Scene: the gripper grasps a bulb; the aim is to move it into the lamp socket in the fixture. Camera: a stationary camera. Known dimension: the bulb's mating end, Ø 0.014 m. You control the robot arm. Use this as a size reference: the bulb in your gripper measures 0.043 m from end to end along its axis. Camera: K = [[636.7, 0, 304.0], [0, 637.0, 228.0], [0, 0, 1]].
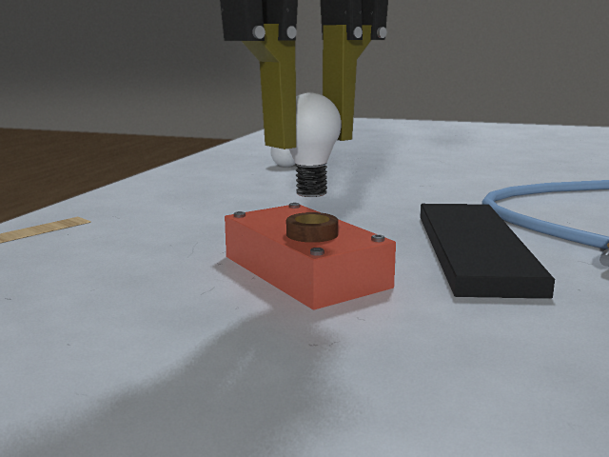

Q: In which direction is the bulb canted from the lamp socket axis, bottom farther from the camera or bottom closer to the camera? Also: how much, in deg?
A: Farther, 1.7°
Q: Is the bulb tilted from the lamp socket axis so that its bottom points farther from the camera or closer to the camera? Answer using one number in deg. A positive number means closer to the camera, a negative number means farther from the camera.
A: -1.7
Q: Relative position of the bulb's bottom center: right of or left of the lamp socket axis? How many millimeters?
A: Left, 0.2 mm
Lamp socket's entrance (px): (312, 219)
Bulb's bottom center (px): (311, 193)
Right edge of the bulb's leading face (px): (327, 192)
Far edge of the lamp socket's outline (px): (312, 214)
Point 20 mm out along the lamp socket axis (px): (312, 174)
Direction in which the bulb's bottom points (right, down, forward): [0.02, 0.95, 0.32]
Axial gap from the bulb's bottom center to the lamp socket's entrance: 11.9 mm
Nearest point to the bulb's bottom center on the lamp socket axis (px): (312, 192)
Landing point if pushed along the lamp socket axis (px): (311, 219)
